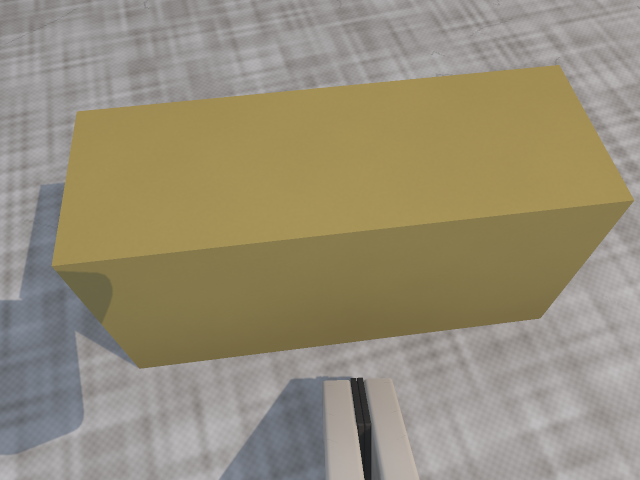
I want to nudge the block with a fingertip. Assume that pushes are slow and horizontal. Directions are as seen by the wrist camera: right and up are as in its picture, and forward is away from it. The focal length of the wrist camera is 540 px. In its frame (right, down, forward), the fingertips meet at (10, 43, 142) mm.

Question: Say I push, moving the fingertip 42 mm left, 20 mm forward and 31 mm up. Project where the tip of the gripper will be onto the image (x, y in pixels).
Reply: (213, 281)

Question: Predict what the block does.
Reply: It slides, and turns clockwise by about 20° (seen from above).
